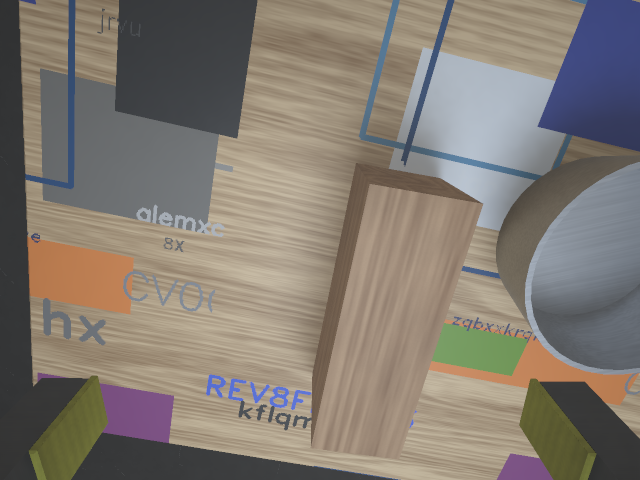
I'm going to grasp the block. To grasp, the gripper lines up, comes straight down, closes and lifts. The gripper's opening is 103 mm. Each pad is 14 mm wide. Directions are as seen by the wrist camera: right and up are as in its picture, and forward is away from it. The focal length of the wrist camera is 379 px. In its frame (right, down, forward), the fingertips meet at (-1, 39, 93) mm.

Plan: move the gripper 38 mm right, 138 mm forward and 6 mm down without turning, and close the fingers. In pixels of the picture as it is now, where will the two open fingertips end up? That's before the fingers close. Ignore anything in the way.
(295, 313) and (463, 314)

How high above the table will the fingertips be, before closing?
44 mm

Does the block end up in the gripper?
Yes
